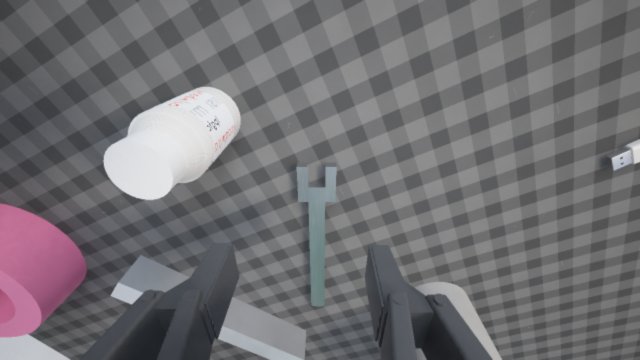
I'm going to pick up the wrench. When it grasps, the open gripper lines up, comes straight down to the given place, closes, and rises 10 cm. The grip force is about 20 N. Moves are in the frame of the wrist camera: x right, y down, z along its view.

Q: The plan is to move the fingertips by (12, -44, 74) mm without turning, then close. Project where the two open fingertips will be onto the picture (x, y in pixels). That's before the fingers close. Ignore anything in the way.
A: (282, 174) and (364, 175)

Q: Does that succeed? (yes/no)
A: yes
